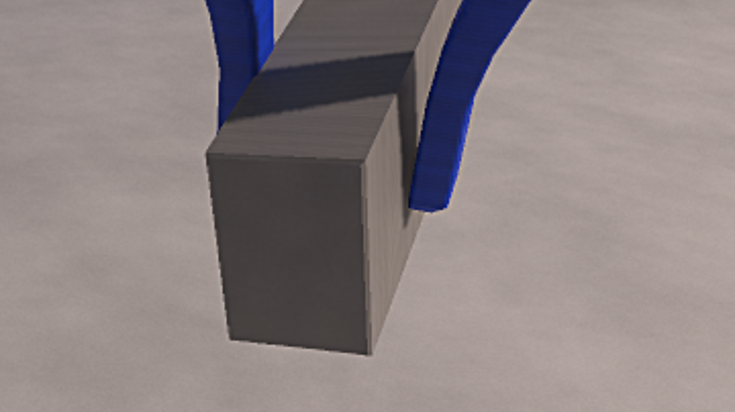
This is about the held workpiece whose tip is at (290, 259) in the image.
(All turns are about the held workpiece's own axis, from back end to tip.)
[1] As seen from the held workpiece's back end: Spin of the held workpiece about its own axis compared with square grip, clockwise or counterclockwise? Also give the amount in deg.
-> clockwise, 9 degrees
